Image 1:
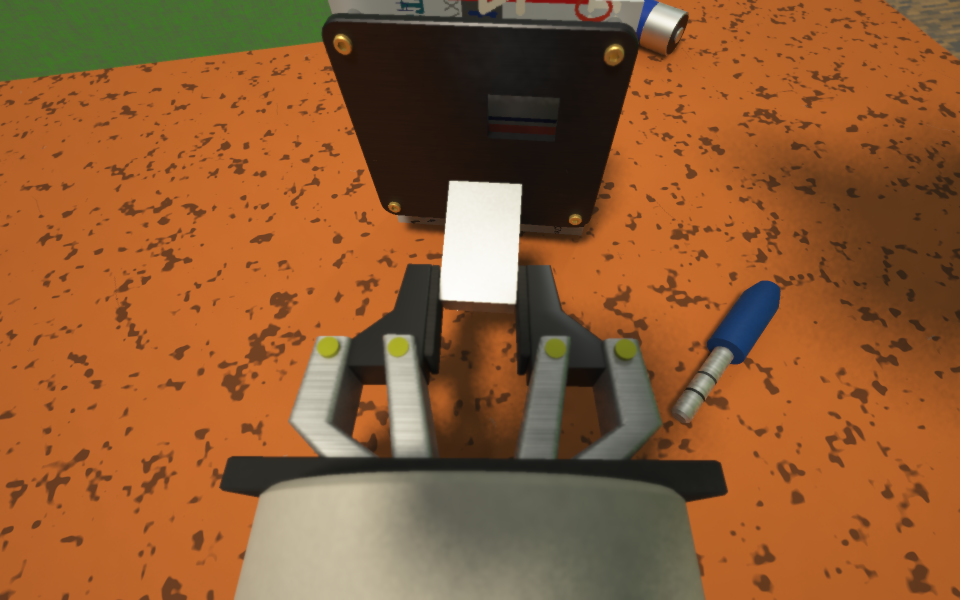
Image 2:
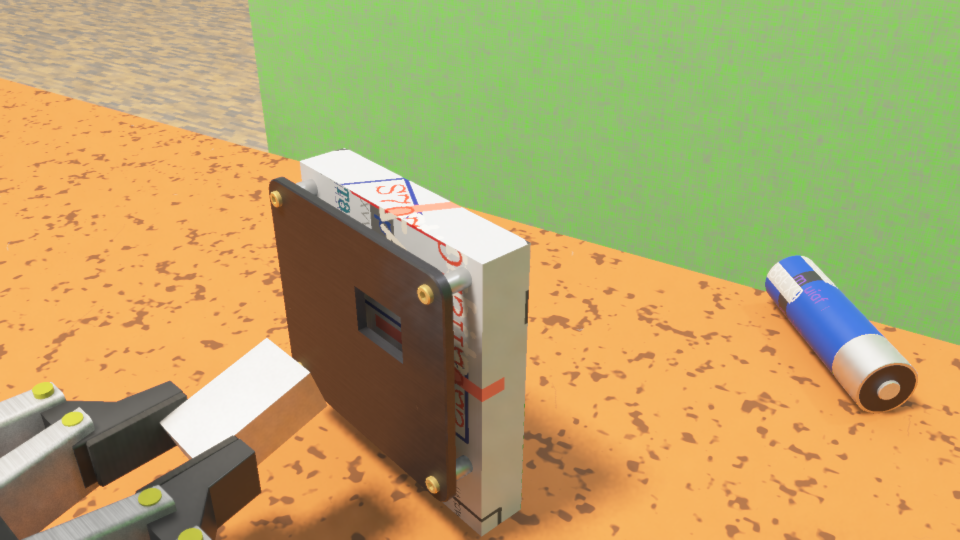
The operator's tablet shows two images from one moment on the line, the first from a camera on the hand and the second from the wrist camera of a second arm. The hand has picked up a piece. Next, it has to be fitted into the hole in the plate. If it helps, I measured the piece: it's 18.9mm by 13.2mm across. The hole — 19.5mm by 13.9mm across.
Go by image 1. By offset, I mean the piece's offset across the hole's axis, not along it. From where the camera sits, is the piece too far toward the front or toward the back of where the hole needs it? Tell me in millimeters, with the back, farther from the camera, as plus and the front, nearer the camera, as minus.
+10.1 mm

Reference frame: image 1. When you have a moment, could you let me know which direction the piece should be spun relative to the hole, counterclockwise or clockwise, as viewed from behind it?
Counterclockwise

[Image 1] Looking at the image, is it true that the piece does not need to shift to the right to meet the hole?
No

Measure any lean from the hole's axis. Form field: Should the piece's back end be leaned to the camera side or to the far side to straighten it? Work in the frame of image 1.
The back end should be leaned 17° to the camera side.

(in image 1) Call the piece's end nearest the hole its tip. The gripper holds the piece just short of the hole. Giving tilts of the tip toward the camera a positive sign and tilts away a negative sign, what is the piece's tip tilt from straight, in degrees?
+17°

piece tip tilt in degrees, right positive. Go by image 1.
-4

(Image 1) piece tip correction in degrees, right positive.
4
